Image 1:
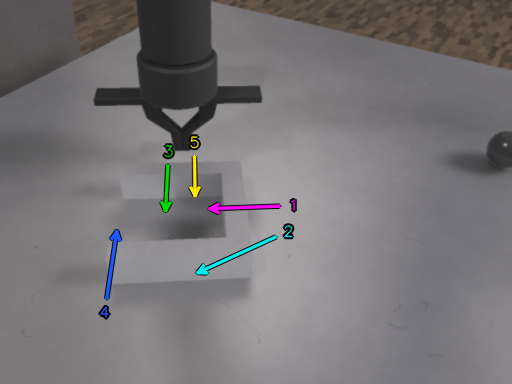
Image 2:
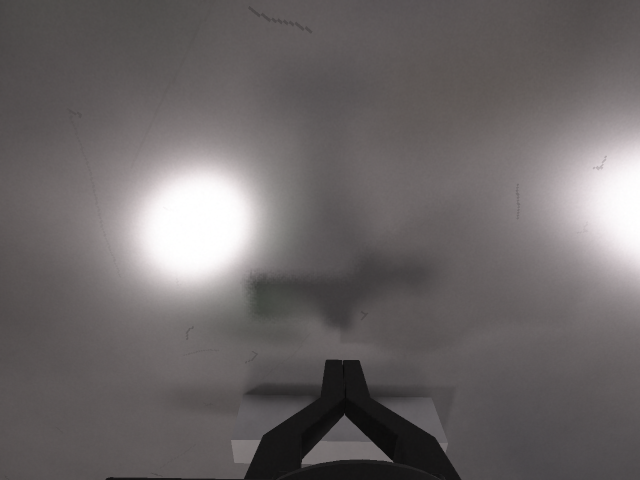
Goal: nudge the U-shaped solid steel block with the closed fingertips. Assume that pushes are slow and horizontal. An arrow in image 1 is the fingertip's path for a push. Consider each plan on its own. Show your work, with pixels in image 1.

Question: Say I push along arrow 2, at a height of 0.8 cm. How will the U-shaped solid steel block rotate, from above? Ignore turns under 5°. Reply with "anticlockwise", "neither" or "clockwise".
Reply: Center of mass: (196, 216)
Path: (275, 237) to (197, 272)
Looking along the push, its line passes 4.4 cm left of the center of mass.
Pushing on the left turns it clockwise.
Answer: clockwise

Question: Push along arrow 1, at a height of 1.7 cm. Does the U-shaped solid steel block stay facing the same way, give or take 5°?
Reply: Center of mass: (196, 216)
Path: (279, 206) to (210, 208)
The line of the push goes through the center of mass.
That leaves almost no lever to turn it.
Answer: Yes.

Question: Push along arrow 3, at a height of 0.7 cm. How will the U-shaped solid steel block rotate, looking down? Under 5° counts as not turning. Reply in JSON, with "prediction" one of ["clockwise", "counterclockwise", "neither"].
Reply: Center of mass: (196, 216)
Path: (167, 165) to (165, 210)
Looking along the push, its line passes 2.2 cm right of the center of mass.
Pushing on the right turns it counterclockwise.
Answer: {"prediction": "counterclockwise"}
